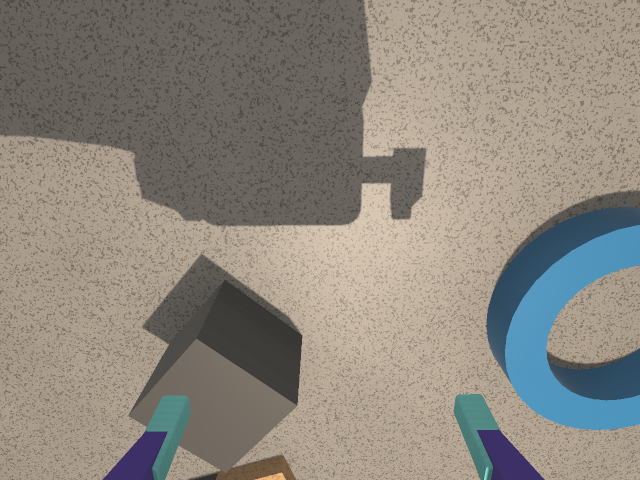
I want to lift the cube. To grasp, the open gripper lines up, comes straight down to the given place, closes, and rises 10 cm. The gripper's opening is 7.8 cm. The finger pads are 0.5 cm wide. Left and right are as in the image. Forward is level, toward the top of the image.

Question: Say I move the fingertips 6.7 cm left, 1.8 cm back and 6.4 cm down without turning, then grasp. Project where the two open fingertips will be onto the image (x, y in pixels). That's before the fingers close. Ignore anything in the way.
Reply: (90, 332) and (260, 331)

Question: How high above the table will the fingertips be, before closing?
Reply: 3.1 cm

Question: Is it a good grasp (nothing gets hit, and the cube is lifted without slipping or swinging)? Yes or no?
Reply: No

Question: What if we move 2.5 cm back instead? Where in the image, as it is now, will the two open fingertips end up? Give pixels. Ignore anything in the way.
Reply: (199, 465) and (444, 464)

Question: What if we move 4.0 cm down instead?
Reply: (220, 329) and (422, 327)
